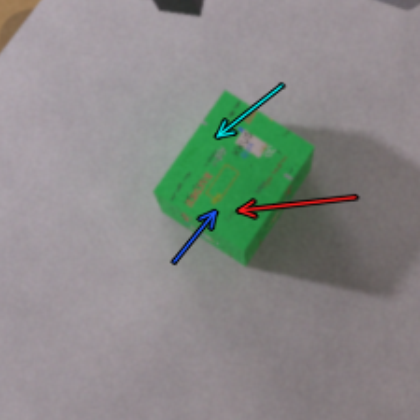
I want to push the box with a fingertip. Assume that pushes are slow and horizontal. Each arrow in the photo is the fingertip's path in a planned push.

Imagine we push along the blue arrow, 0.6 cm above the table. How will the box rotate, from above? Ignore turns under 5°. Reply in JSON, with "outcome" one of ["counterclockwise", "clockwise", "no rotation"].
{"outcome": "no rotation"}
